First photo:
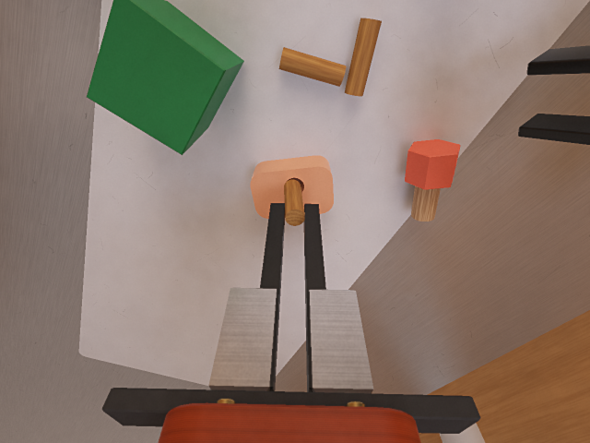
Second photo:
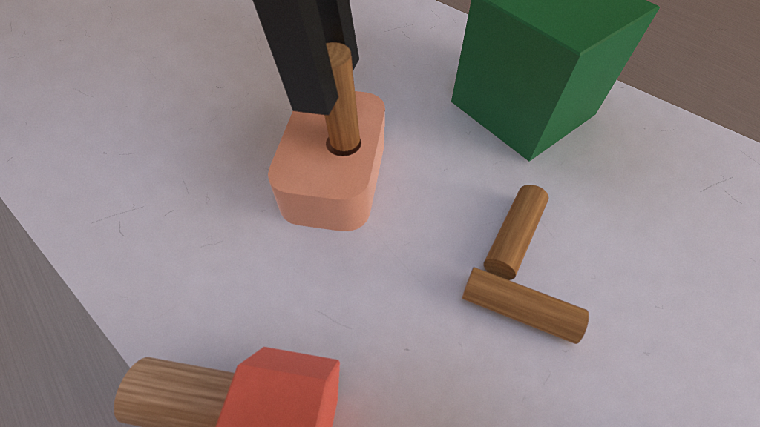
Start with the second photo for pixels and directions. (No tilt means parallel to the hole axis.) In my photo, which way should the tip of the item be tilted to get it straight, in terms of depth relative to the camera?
Toward the camera

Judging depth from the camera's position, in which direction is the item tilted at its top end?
Toward the camera's position

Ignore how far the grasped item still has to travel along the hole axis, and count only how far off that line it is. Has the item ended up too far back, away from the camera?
Yes

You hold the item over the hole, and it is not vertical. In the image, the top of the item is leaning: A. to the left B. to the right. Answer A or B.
A

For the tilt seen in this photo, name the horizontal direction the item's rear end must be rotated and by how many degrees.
Right, 2°

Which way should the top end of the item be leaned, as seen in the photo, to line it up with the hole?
Right
